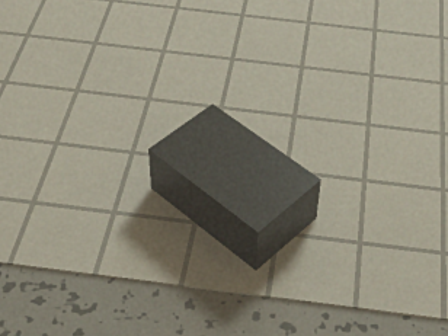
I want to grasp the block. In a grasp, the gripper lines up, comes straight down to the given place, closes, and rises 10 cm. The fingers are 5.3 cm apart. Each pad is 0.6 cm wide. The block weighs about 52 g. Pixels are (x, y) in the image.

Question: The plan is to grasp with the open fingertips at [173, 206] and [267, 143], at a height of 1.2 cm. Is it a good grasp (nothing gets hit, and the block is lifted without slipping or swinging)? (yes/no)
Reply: yes
